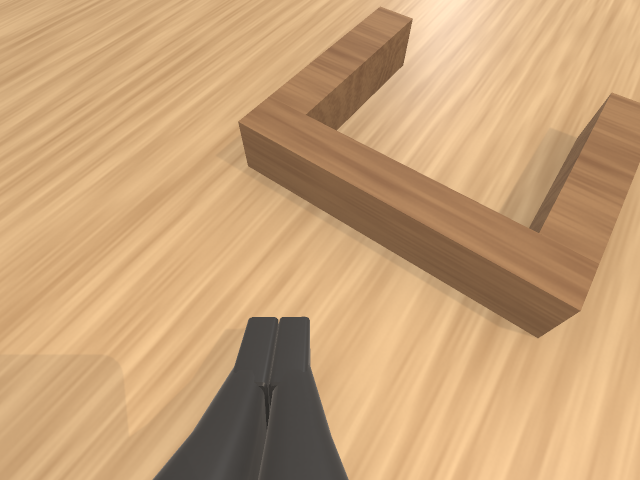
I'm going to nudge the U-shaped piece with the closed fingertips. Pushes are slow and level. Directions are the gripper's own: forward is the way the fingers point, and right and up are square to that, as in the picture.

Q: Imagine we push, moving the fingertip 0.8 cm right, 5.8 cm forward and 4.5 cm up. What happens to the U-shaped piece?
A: It slides, and turns clockwise by about 15° (seen from above).

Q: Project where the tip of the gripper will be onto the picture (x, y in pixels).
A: (309, 148)
